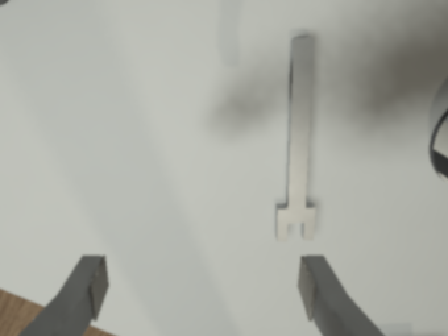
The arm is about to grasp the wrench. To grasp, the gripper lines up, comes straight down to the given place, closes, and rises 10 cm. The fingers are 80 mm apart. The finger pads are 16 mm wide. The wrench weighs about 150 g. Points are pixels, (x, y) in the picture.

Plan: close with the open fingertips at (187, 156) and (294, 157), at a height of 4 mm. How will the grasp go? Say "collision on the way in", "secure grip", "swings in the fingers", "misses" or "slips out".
collision on the way in
